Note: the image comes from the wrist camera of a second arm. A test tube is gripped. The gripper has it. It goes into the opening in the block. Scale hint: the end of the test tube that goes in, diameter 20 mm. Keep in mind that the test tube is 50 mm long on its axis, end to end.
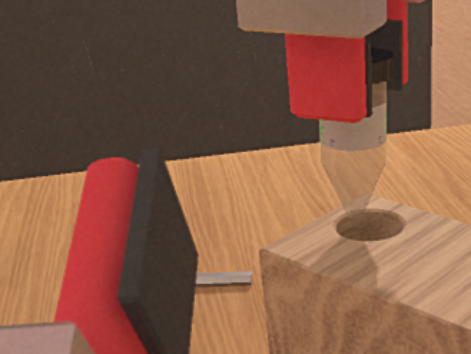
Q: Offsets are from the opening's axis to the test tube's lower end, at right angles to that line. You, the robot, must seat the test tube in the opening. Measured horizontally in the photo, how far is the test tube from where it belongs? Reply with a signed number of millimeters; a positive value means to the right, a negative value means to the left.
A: -4.6 mm
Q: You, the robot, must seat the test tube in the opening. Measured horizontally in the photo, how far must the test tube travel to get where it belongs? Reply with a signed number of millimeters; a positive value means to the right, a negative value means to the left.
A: +4.6 mm
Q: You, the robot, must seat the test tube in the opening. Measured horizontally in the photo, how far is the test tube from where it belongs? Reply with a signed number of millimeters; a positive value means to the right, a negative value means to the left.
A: -4.6 mm
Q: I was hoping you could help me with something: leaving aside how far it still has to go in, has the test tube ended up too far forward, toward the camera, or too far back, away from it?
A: forward
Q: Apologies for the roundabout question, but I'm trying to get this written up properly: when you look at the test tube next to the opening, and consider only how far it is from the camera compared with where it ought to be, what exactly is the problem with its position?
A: It's too close to the camera
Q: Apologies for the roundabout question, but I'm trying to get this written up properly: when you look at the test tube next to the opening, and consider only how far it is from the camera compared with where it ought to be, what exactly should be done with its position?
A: Move it farther from the camera
